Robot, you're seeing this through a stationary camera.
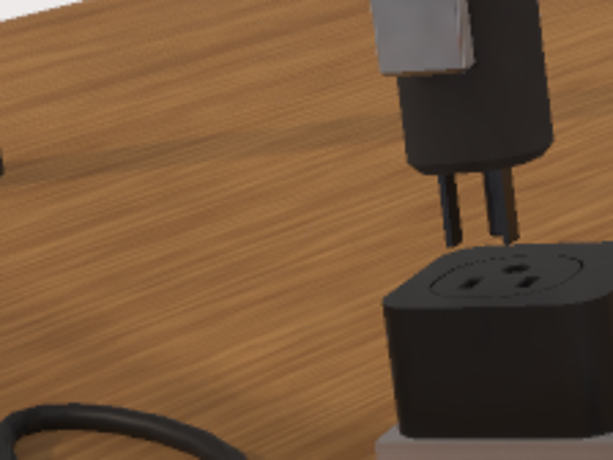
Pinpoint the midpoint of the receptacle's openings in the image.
(506, 276)

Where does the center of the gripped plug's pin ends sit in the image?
(491, 239)

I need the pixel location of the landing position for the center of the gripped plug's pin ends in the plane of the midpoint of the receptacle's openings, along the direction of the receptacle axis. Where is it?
(495, 272)

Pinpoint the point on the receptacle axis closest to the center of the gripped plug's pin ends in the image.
(502, 243)

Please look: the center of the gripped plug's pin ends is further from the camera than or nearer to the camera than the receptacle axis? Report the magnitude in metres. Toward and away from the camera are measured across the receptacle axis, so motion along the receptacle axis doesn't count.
Unclear from this view: probably between 0.004 m nearer and 0.007 m further. I'd look again from closer, or from another side.

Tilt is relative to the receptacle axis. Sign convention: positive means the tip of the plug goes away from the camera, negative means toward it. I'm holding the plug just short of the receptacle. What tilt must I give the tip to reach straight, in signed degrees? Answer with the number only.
5

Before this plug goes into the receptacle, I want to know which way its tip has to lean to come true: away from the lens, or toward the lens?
Away from the lens
